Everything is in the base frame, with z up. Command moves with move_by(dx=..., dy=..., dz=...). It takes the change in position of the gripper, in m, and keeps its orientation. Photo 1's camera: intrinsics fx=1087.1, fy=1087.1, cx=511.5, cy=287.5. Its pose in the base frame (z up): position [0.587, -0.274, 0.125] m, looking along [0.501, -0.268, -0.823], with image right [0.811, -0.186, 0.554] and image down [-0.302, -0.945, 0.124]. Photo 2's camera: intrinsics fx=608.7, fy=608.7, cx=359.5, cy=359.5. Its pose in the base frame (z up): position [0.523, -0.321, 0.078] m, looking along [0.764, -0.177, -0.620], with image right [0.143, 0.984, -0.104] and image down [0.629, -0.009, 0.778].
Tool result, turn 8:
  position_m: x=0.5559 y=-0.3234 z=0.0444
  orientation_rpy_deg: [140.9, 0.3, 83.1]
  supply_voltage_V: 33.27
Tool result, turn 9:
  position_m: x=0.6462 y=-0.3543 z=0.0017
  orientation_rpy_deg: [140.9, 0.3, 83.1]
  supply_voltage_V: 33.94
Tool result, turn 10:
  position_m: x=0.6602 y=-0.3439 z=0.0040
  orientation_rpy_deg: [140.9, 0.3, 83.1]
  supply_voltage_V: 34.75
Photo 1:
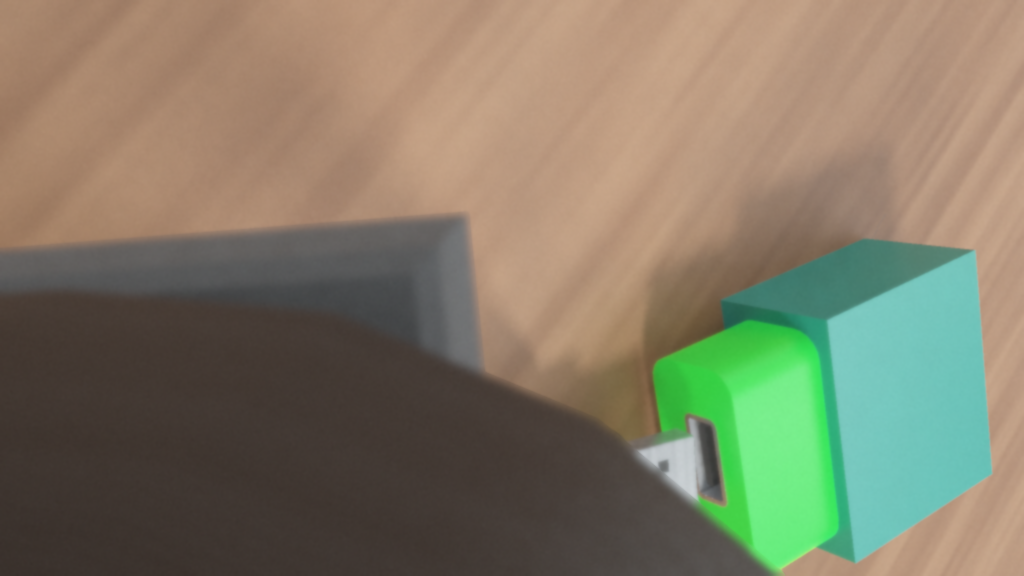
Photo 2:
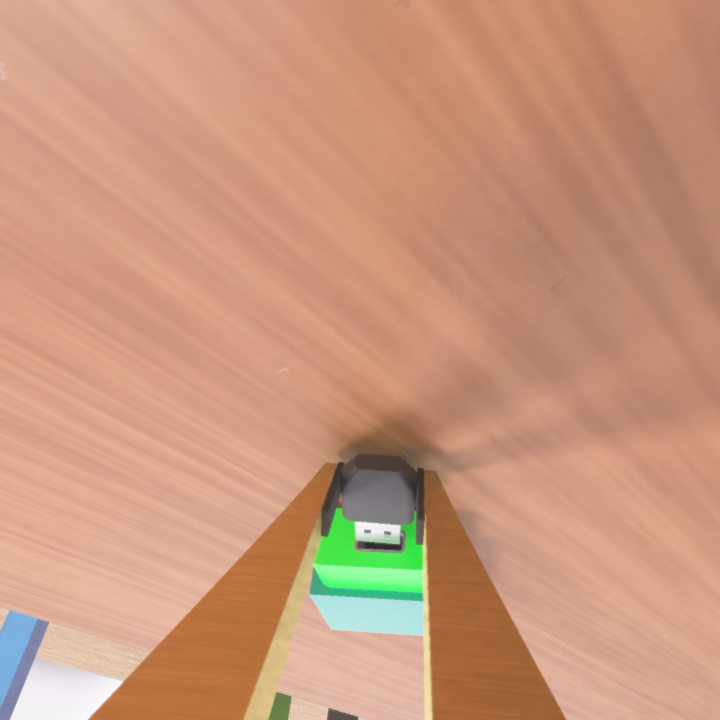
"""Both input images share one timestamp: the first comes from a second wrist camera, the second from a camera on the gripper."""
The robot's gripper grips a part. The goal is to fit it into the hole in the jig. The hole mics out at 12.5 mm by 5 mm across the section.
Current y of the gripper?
-0.3439
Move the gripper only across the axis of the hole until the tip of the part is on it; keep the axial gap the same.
move_by(dx=0.0000, dy=0.0001, dz=0.0000)
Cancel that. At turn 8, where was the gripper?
x=0.5559 y=-0.3234 z=0.0444
